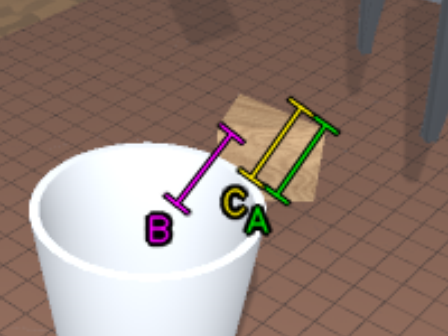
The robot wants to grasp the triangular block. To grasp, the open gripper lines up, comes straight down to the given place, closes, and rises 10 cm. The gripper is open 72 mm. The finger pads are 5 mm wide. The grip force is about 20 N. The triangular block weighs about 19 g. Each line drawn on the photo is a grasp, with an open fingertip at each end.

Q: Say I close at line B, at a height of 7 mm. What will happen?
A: The fingers miss it, and close on air.
